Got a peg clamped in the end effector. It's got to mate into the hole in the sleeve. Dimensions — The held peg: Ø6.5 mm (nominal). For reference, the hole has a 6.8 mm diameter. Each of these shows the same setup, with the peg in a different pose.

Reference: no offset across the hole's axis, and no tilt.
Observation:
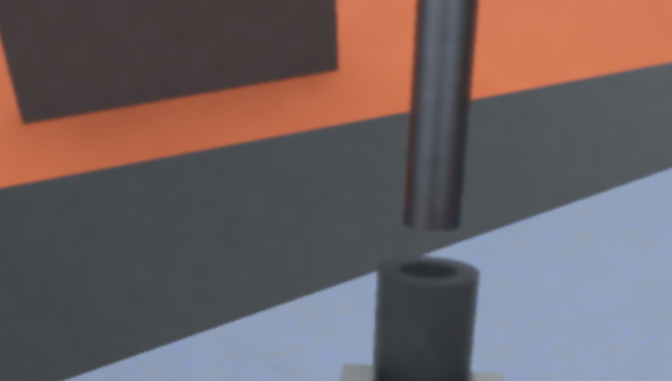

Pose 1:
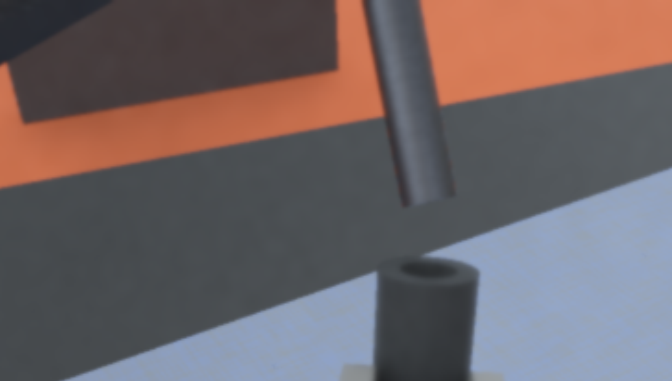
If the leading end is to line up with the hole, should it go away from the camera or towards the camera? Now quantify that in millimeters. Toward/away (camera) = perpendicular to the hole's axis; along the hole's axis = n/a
3.8 mm towards
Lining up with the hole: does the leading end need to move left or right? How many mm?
0.4 mm right
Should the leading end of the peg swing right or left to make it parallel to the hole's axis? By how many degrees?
15° left
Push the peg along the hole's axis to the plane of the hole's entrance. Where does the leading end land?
[425, 260]

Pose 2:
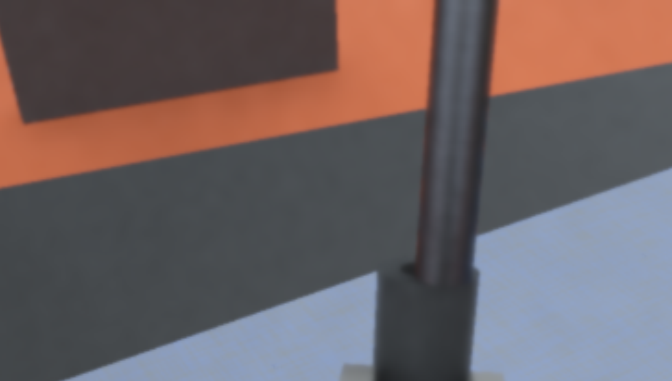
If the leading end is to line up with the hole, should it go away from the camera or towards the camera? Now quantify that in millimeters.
3.3 mm away
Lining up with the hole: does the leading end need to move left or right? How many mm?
1.7 mm left
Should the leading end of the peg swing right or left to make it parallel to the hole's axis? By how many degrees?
0°
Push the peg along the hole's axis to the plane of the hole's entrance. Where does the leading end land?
[443, 279]

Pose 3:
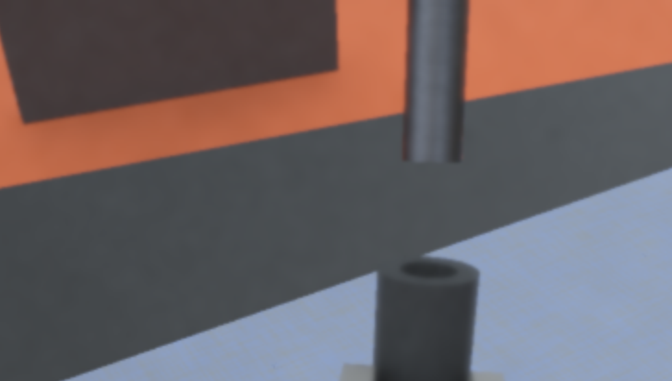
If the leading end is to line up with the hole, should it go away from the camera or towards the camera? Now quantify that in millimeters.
1.2 mm away
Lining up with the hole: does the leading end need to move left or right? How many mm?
0.5 mm right
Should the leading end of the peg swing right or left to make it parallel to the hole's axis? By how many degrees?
2° left
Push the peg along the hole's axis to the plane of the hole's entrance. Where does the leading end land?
[424, 272]

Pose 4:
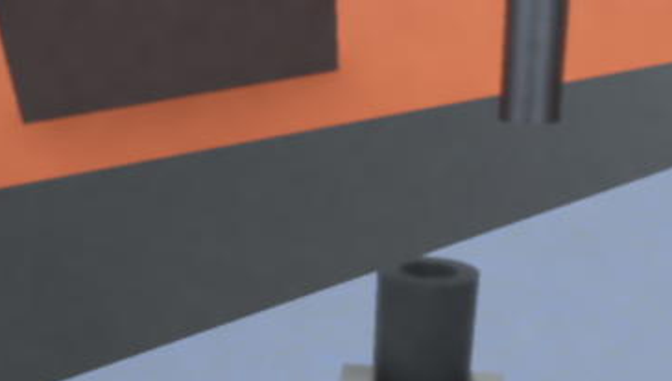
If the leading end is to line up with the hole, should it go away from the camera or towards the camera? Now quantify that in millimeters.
1.6 mm away
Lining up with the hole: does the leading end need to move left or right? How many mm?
9.5 mm left
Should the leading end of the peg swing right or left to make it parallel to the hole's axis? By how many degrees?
2° left
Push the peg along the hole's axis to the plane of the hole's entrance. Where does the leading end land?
[511, 280]

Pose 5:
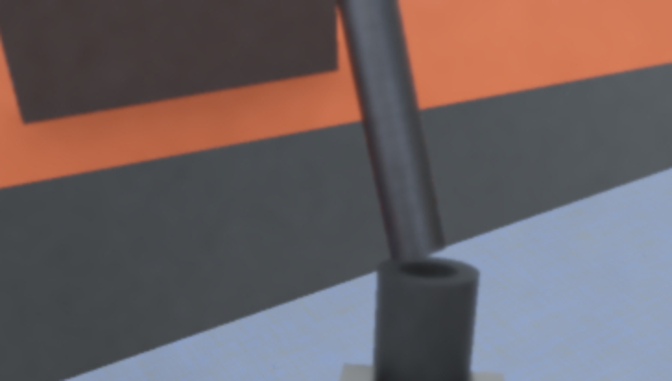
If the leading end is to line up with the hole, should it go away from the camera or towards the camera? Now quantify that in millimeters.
0.2 mm towards
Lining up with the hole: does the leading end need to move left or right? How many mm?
1.3 mm right
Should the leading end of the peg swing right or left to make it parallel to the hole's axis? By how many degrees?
15° left
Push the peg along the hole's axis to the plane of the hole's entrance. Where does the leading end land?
[417, 268]

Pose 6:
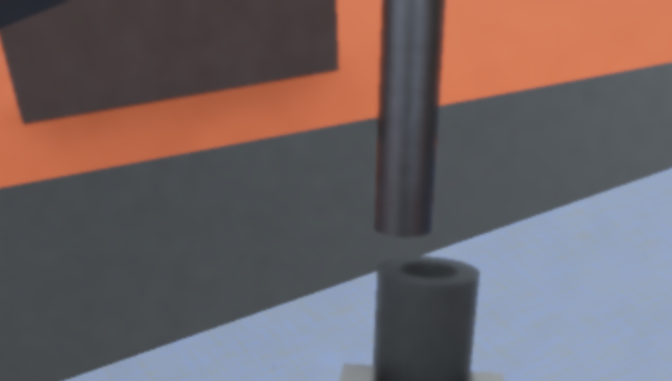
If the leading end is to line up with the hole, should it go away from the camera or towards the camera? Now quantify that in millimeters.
0.9 mm away
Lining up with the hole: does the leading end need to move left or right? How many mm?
3.2 mm right
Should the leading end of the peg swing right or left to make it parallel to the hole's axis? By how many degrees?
1° left
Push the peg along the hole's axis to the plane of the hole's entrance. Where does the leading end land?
[400, 270]

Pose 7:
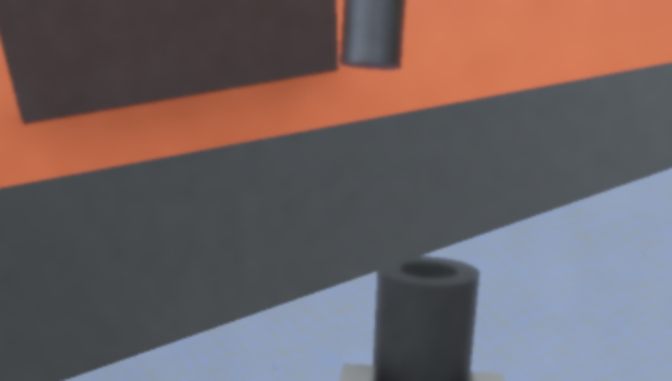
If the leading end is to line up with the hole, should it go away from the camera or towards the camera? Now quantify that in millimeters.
0.4 mm away
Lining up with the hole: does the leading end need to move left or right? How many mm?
7.6 mm right
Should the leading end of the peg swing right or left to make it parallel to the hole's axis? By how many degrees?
1° right
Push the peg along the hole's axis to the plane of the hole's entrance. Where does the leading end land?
[362, 267]
